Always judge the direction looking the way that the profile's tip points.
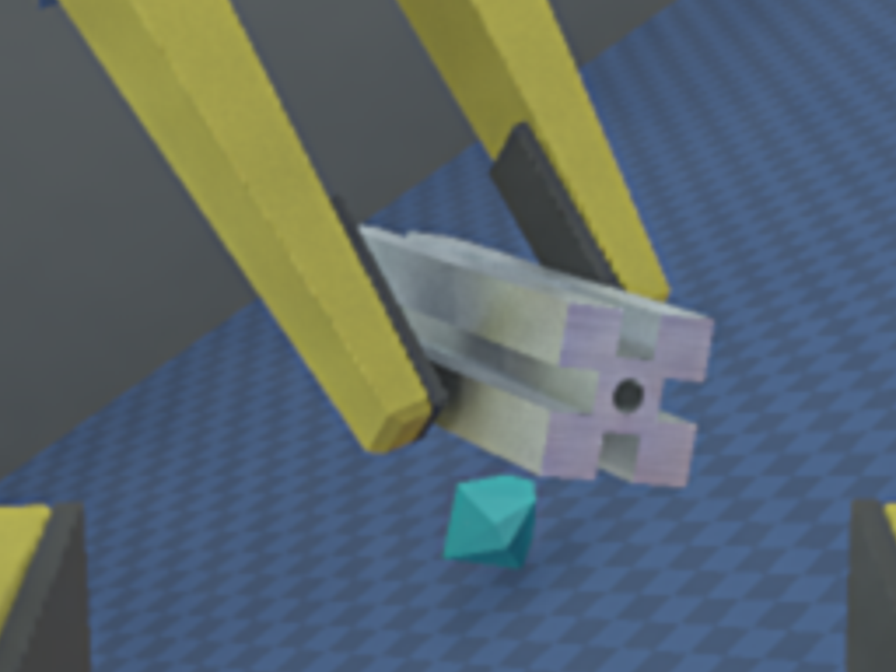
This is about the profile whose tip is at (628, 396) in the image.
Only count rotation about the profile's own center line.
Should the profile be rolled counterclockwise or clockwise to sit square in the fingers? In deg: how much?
clockwise, 28 deg
